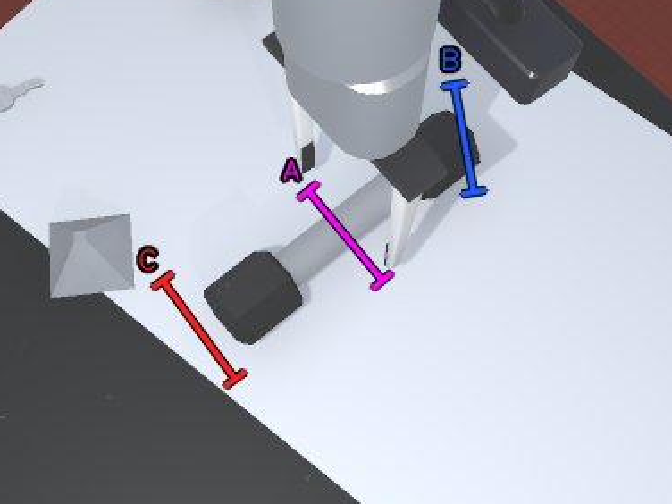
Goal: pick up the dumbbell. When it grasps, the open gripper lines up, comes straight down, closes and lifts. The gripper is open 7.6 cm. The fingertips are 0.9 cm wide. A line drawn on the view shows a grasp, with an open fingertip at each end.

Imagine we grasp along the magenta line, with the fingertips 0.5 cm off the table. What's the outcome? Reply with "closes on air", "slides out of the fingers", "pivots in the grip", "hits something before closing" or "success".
success
